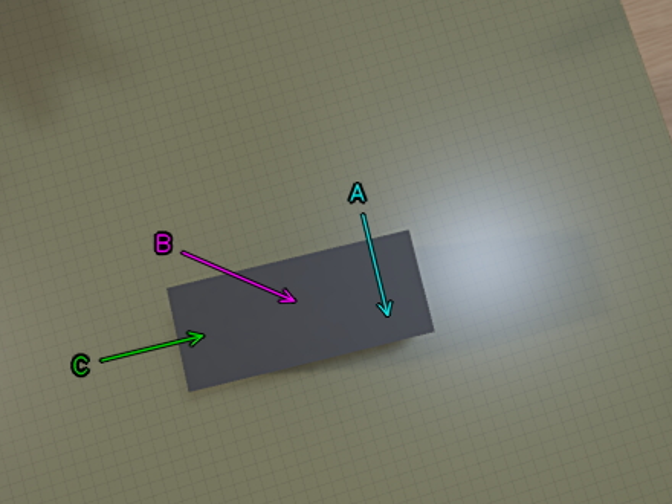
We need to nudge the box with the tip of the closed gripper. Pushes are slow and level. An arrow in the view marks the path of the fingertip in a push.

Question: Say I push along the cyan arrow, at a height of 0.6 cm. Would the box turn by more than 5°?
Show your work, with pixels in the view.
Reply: The push goes from [362, 214] to [387, 315].
In the view, it goes mostly down.
The center of mass is at [310, 311]. Projected to the push's height, it's at [316, 312].
The push's line passes right of the center of mass.
Pushing down, right of the center of mass, turns it clockwise.
Answer: Yes.
